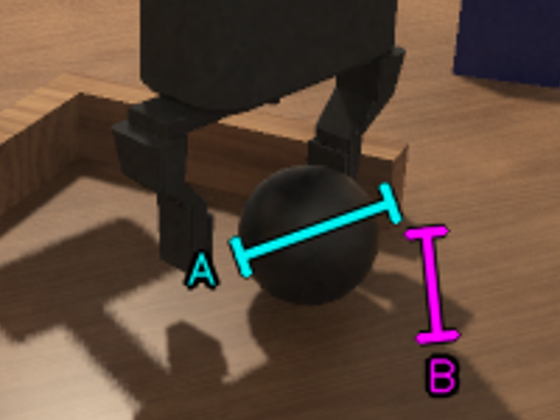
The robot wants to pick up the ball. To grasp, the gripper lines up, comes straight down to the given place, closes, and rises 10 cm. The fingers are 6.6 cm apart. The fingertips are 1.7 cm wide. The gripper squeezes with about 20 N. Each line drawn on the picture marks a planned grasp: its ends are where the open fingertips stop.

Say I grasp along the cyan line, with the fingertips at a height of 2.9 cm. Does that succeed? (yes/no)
yes
